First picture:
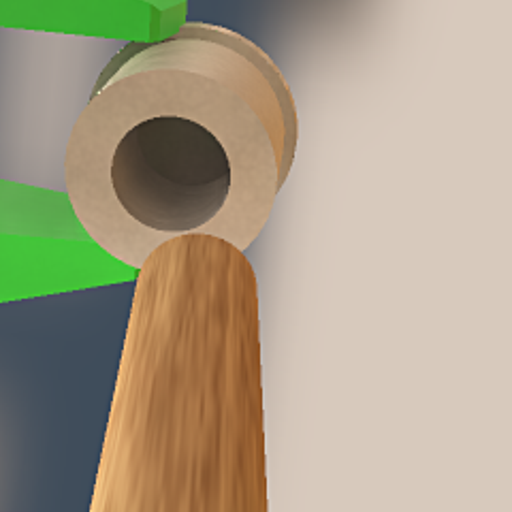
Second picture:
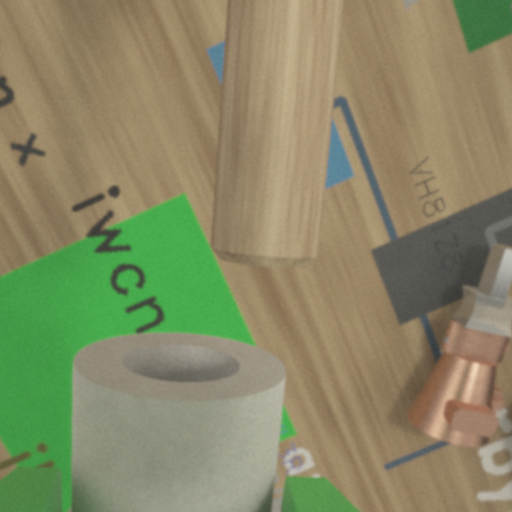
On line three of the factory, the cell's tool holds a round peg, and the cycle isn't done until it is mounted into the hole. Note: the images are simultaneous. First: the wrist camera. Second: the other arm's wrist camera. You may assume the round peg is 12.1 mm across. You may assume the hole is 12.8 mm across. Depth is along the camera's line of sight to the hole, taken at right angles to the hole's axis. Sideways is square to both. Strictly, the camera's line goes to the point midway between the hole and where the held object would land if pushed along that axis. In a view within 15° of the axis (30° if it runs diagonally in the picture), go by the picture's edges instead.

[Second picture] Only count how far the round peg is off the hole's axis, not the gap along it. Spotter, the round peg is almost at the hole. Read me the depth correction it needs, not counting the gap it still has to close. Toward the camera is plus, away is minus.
+5.0 mm
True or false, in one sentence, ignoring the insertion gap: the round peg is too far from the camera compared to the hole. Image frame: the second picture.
True, it is too far from the camera.
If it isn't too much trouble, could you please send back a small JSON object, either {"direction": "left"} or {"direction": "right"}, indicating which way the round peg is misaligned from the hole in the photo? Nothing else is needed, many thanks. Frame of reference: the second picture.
{"direction": "right"}
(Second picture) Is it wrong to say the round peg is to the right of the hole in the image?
No
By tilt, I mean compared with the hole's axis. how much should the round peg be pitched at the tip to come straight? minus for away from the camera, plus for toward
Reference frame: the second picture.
-4°
